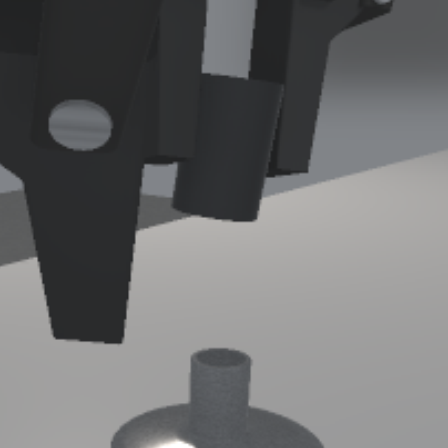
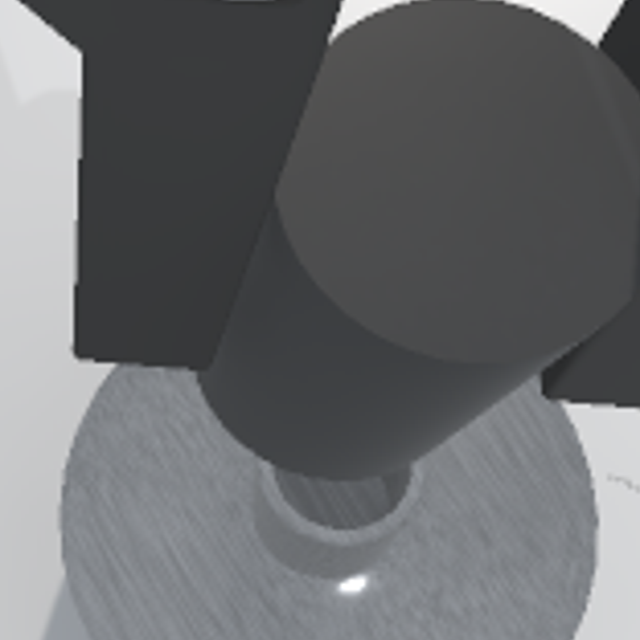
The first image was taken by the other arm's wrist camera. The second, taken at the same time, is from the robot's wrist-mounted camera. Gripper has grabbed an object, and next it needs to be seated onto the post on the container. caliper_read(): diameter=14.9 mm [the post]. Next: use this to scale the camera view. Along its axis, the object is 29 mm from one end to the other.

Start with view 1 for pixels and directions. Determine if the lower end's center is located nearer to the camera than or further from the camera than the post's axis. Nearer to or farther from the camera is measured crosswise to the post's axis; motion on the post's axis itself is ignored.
nearer

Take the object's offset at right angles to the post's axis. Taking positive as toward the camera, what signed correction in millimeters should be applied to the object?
-2 mm

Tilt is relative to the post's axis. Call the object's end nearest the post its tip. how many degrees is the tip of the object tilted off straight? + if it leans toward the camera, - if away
+4°

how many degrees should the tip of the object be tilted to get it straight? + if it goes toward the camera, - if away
-4°

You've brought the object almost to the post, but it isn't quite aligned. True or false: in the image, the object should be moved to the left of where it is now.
False

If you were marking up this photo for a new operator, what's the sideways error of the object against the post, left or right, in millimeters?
Left, 3 mm

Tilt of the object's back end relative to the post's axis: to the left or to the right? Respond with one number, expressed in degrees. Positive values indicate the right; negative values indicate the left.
8
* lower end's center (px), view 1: (213, 213)
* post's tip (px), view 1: (220, 357)
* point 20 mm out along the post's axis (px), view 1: (224, 278)
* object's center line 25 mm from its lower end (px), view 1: (234, 97)
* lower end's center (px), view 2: (333, 340)
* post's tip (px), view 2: (342, 463)
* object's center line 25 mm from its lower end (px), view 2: (446, 202)
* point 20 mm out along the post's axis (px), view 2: (364, 404)
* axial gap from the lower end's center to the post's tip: 36 mm
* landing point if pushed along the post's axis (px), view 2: (301, 460)
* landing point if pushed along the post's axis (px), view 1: (207, 359)

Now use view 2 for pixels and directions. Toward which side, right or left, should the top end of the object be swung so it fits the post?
left

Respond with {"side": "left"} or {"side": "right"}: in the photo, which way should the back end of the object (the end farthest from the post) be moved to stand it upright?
{"side": "left"}
